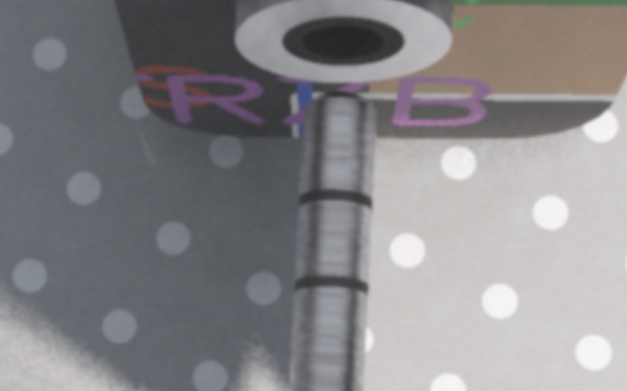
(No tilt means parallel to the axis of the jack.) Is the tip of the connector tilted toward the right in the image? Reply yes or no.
yes
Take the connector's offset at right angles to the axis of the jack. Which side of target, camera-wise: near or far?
Far.
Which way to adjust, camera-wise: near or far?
Near.
